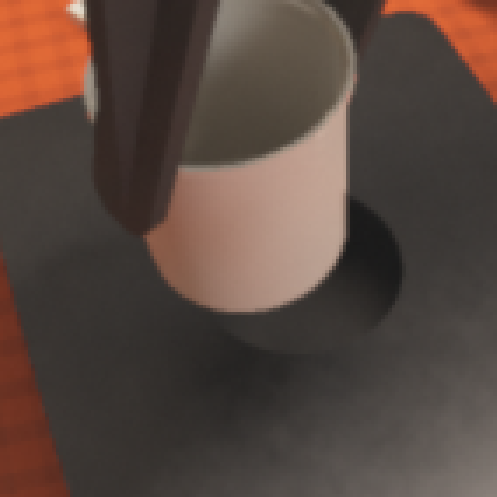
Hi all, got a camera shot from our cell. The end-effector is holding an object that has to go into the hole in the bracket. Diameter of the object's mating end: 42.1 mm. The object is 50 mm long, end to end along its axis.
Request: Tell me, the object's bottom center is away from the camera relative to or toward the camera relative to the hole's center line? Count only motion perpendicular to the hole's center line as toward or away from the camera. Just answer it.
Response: toward

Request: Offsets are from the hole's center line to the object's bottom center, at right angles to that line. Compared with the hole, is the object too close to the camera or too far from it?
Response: Too close

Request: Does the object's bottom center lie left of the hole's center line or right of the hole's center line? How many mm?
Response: 12 mm left

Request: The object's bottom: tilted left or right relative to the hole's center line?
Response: right

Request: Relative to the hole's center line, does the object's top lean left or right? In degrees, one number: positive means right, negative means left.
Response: -4
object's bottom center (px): x=247, y=228
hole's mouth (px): x=298, y=264
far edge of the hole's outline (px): x=296, y=185
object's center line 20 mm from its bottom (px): x=236, y=170
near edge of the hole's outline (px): x=302, y=353
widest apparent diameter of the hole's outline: 209 px
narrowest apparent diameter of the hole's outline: 168 px
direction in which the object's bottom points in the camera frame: [0.08, 0.66, 0.74]
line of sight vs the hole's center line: 36 degrees
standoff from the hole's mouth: 27 mm
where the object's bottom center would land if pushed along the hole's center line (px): x=251, y=300
